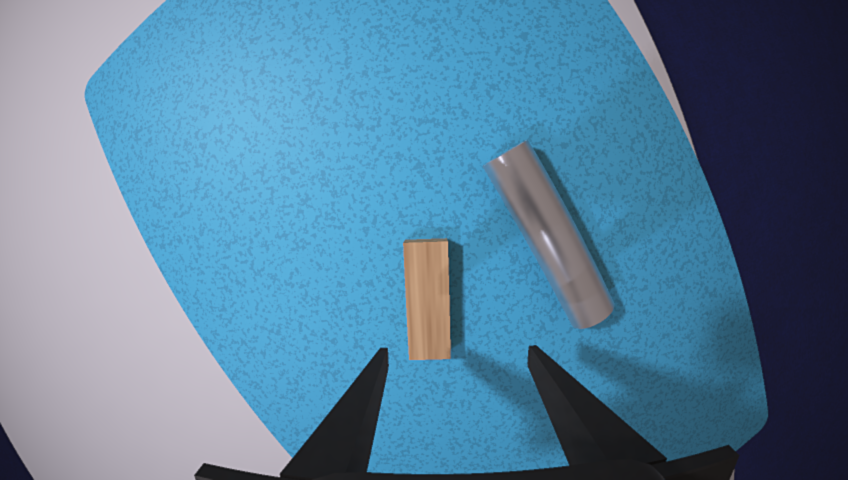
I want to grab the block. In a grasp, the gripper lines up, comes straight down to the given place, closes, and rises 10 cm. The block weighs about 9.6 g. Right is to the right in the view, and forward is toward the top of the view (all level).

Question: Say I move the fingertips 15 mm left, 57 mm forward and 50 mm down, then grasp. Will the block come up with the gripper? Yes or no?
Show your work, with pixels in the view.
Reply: Open fingertips: (368, 209) and (482, 208)
Their height above the table: 3 mm
Way in: clear.
Between the pads: nothing. They close 10 mm to the side of it.
Answer: No
